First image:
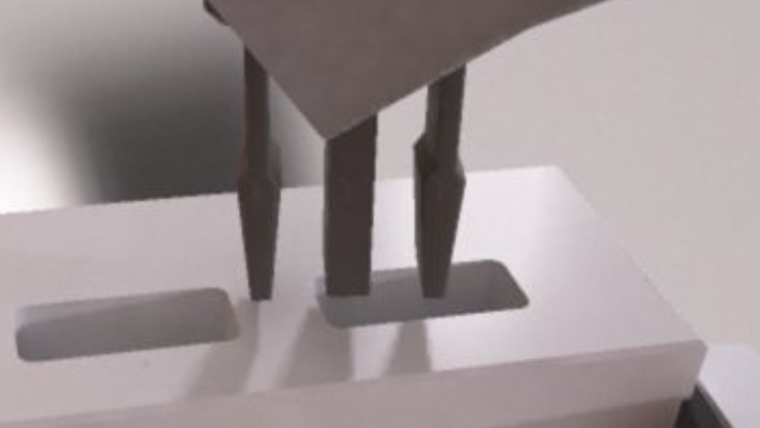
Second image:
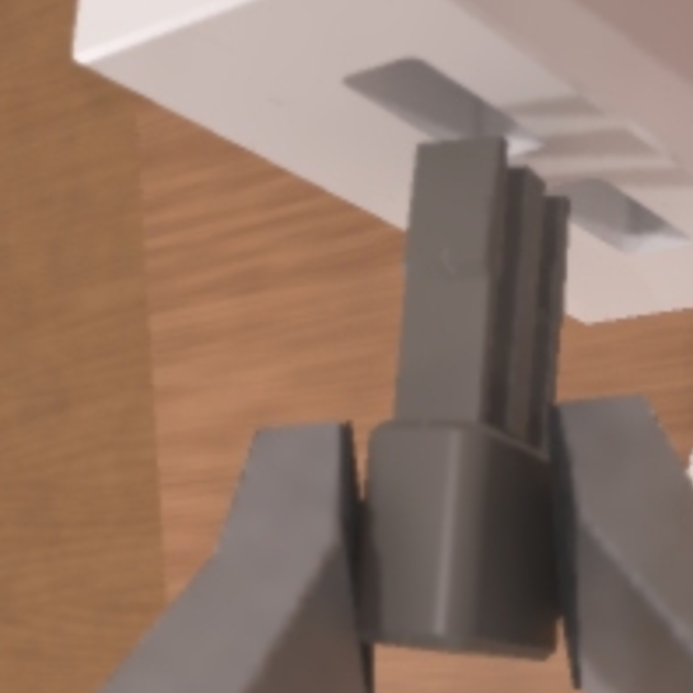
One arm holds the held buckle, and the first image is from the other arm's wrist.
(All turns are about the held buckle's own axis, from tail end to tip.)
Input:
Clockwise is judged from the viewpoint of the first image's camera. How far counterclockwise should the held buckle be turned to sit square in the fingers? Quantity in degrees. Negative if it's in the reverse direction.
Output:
-23.4
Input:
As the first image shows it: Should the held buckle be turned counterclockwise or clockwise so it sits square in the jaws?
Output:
clockwise
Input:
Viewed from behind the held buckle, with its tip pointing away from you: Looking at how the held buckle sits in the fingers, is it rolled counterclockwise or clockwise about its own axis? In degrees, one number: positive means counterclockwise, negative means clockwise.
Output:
23.4
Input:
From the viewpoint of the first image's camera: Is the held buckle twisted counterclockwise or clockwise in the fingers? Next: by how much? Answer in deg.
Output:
counterclockwise, 23.4°
